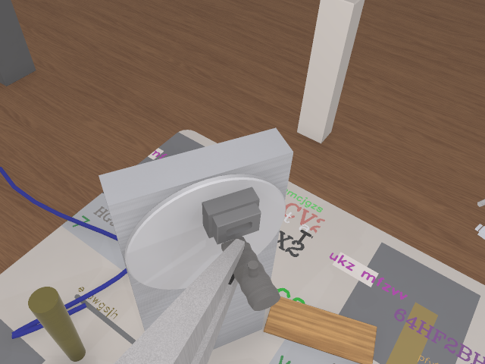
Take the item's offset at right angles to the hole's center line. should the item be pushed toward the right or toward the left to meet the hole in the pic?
toward the right
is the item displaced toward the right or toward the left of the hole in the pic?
toward the left
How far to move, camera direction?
6 mm toward the camera.
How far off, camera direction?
6 mm too far from the camera.
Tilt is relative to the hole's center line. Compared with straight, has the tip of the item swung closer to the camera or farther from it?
farther
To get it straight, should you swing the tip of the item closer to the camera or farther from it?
closer
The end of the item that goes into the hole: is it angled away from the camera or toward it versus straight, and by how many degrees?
Away from the camera, 7.7°
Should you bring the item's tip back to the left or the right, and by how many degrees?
The right, 2.4°
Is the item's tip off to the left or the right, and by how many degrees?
The left, 2.4°
